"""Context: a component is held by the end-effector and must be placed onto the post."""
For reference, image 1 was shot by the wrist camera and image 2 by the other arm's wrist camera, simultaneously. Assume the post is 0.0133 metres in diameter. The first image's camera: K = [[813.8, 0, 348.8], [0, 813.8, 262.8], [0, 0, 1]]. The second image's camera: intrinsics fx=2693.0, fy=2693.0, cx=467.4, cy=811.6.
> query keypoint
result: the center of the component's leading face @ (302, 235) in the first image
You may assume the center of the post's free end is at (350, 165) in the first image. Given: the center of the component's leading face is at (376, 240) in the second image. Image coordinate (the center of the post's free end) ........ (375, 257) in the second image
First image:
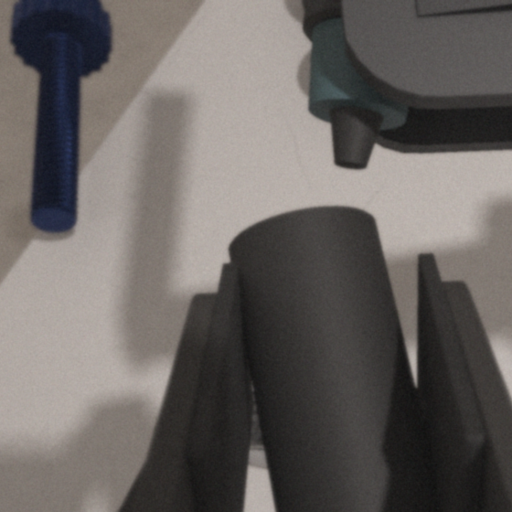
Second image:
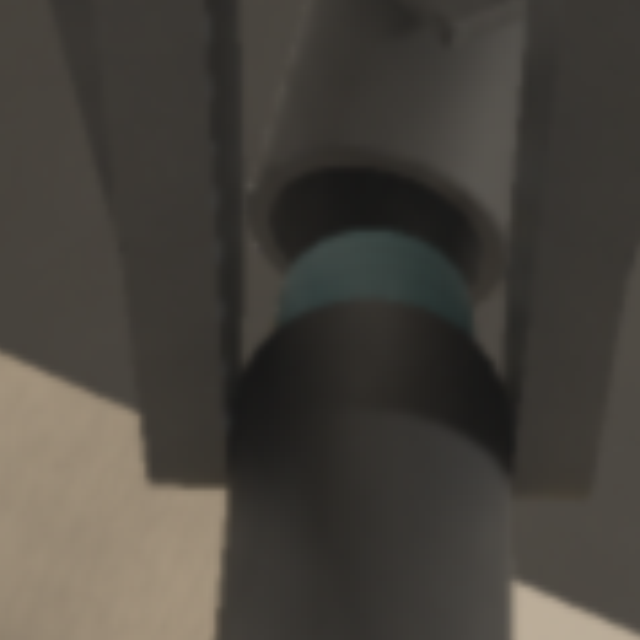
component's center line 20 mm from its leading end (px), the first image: (336, 400)
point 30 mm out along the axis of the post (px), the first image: (319, 415)
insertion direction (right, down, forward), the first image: [0.12, -0.99, 0.12]
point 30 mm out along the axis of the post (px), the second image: (382, 21)
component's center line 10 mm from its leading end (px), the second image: (408, 125)
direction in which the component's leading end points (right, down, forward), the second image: [-0.20, 0.88, -0.44]
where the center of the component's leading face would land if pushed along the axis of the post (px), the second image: (374, 320)
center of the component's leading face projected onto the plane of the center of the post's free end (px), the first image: (311, 160)
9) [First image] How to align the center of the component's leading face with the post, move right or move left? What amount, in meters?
0.0047 m right
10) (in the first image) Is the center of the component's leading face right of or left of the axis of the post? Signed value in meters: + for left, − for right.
0.0047
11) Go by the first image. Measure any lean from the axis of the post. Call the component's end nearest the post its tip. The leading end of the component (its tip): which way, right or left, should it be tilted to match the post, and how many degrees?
Right, 18°
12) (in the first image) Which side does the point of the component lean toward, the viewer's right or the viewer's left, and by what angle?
The viewer's left, 18°
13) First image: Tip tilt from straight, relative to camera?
12° away from the camera.
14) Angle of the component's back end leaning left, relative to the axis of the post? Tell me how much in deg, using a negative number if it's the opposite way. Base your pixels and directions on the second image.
-11
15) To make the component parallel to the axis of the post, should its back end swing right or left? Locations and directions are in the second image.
left
